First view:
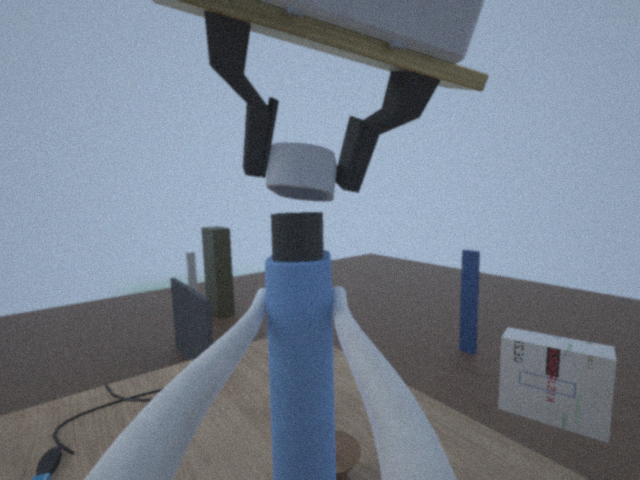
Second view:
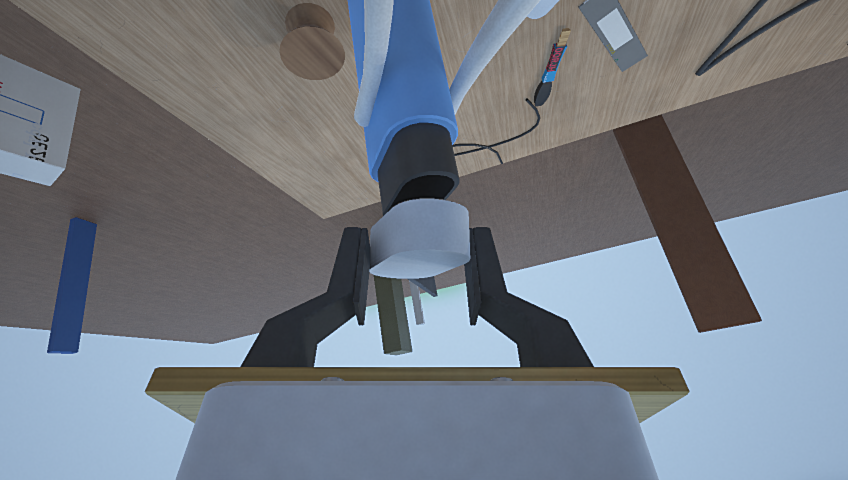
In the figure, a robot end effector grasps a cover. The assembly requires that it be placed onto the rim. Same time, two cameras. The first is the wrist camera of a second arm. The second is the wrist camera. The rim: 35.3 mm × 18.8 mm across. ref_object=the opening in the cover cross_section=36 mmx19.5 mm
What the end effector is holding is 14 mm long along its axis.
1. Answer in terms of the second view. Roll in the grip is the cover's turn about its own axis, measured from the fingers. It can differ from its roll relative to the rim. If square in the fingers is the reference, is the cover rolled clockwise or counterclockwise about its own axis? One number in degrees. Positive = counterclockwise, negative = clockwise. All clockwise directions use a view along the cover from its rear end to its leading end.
-25
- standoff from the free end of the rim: 7 mm
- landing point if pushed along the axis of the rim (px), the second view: [413, 202]
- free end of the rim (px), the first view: [298, 213]
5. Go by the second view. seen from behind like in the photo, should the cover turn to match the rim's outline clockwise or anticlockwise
anticlockwise
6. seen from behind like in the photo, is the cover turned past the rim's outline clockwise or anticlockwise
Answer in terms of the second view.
clockwise
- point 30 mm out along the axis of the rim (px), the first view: [296, 133]
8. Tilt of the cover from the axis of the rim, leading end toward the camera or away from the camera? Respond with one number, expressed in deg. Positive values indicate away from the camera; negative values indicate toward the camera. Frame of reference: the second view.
-3
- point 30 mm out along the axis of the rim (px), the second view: [434, 290]
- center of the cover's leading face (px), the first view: [301, 194]
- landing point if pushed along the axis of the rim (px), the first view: [302, 212]
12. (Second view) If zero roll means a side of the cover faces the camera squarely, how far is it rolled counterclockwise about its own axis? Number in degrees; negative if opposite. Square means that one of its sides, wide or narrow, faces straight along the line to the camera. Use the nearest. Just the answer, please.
-25
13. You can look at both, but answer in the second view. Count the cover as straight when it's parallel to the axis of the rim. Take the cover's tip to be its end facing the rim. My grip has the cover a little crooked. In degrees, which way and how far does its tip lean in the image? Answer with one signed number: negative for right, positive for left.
-9°
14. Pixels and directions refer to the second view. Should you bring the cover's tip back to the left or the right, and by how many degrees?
The left, 9°
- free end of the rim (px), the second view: [419, 200]
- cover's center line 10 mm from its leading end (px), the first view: [304, 168]
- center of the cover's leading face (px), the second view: [416, 222]
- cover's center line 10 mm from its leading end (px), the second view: [416, 252]
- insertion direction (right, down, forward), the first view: [0.02, 1.00, 0.09]
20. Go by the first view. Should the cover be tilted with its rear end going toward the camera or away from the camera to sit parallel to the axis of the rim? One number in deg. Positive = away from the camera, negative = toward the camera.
-5
